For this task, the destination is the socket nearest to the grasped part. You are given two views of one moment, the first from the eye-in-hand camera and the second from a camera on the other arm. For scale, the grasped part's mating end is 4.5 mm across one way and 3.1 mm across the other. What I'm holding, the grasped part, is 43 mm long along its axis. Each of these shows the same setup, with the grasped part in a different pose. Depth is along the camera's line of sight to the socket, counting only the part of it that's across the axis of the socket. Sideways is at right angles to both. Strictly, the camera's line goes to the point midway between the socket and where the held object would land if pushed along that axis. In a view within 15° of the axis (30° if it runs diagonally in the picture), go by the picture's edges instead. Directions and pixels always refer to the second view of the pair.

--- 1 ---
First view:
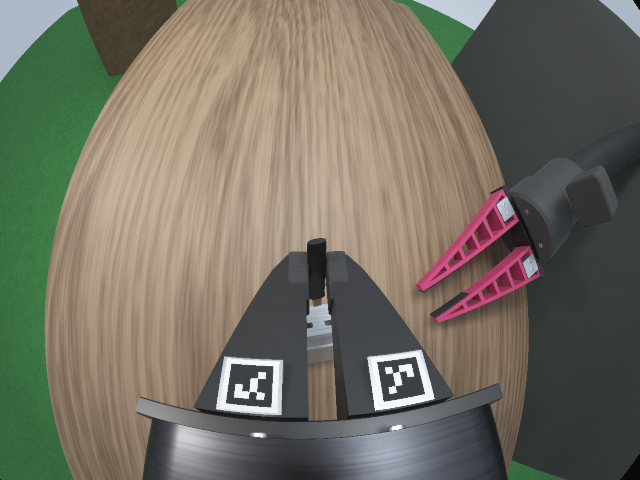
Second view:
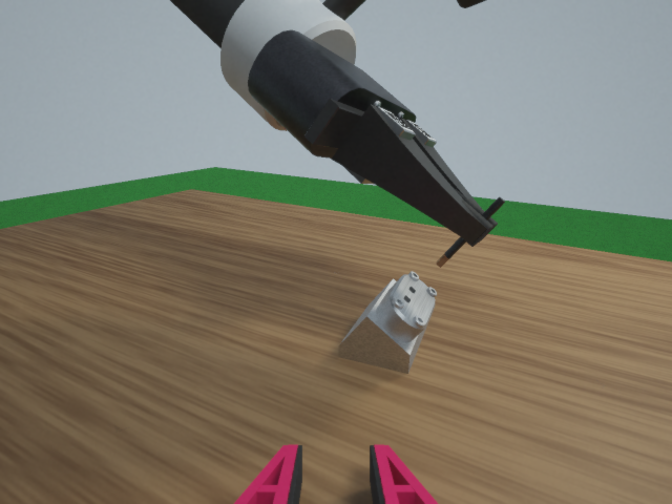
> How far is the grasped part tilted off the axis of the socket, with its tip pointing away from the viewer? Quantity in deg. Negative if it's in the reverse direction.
-5
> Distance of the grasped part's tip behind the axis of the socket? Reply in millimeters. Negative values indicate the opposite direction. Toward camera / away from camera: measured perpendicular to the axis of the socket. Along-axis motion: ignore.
-3.0
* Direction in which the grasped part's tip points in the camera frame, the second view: [-0.59, 0.71, 0.38]
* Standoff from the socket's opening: 21.4 mm

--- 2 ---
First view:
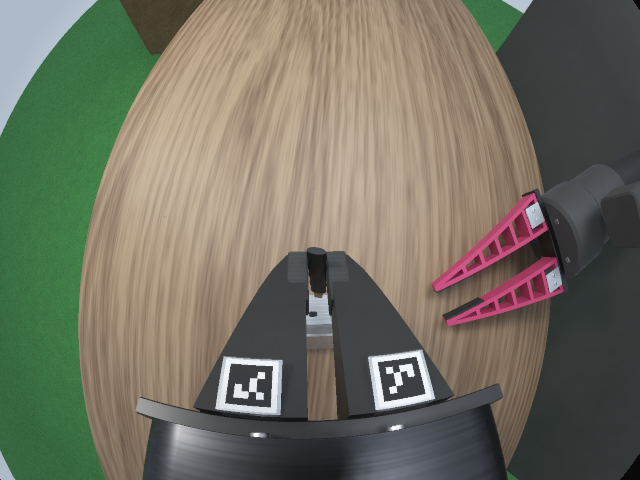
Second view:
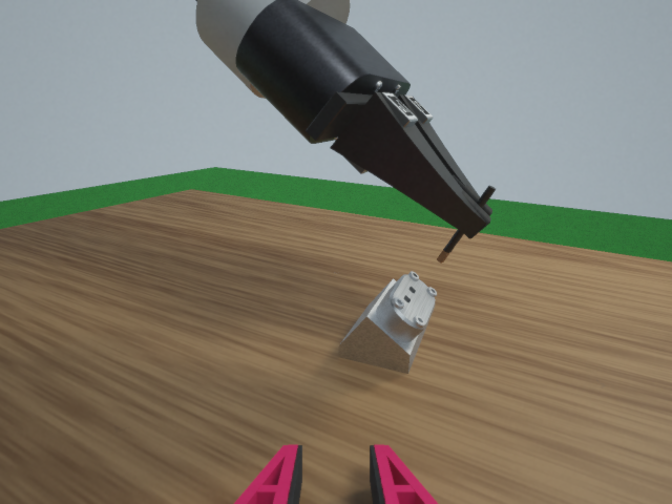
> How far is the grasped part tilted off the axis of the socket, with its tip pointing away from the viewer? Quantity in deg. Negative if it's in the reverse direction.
-2
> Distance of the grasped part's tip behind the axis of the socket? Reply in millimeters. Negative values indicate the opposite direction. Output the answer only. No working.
-2.6
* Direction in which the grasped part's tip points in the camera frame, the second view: [-0.46, 0.80, 0.39]
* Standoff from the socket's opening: 23.1 mm

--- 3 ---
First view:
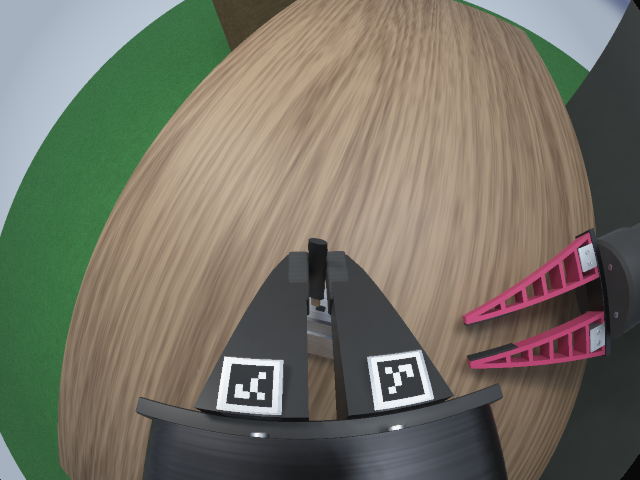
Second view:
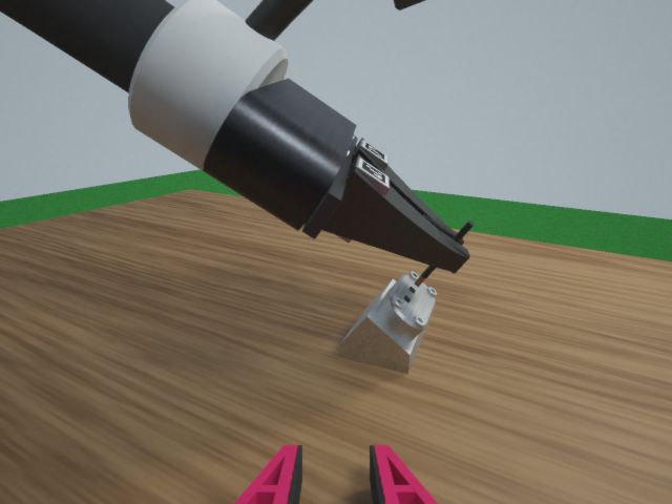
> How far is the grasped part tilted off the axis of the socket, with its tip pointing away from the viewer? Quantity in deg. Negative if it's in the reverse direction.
-3
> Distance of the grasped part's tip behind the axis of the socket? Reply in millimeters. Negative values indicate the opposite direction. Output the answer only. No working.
2.9
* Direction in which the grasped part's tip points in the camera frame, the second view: [-0.54, 0.74, 0.41]
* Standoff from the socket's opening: 2.8 mm

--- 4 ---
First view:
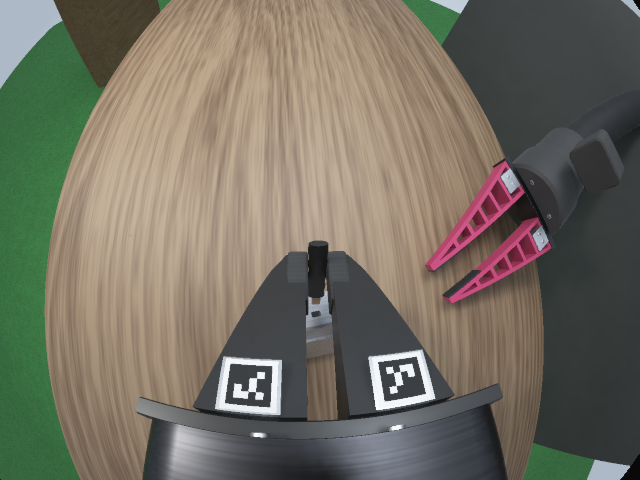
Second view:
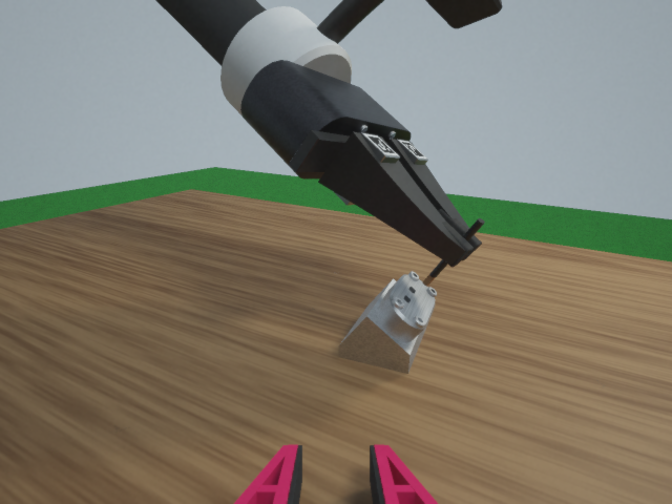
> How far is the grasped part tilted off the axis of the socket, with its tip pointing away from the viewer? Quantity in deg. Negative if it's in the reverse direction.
0
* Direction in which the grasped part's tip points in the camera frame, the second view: [-0.52, 0.73, 0.45]
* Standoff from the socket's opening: 7.8 mm

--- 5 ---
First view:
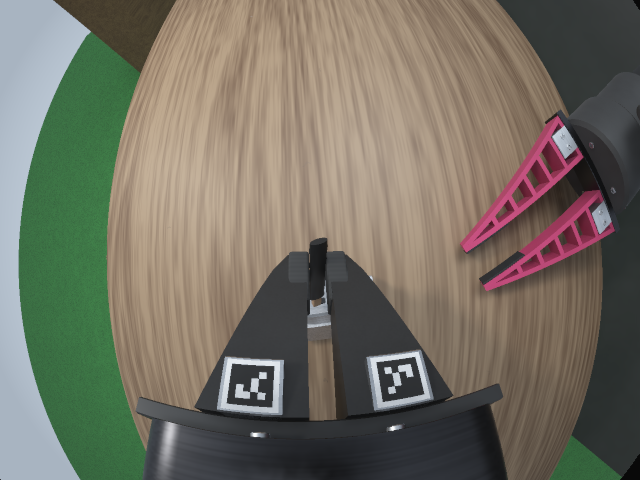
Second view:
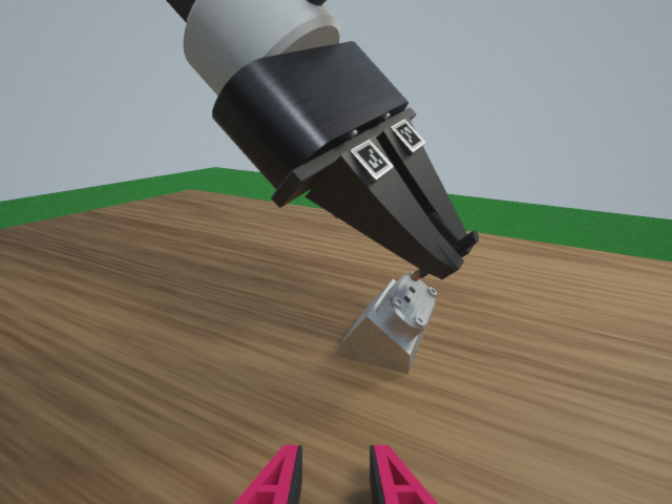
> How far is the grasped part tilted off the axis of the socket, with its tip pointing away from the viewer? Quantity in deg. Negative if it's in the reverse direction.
14
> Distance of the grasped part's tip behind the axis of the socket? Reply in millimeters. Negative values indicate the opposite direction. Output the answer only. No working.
1.2
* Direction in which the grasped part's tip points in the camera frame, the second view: [-0.54, 0.49, 0.68]
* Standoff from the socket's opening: 5.1 mm
